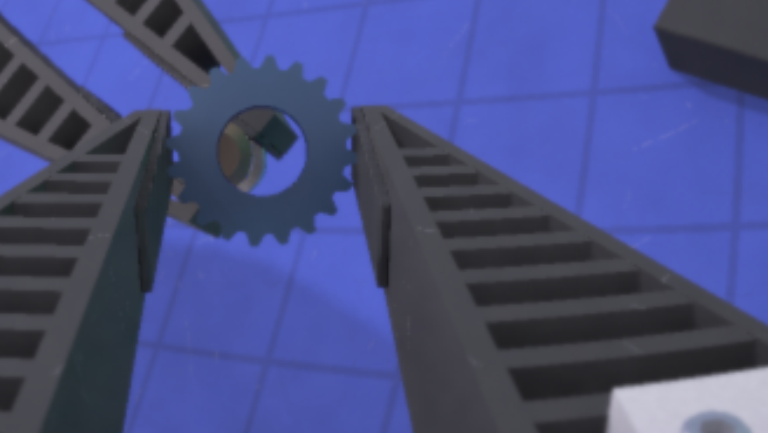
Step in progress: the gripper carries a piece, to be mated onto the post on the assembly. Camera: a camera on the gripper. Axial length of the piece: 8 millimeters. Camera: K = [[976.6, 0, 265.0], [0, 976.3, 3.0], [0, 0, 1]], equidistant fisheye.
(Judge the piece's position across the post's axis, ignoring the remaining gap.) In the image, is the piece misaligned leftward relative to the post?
No
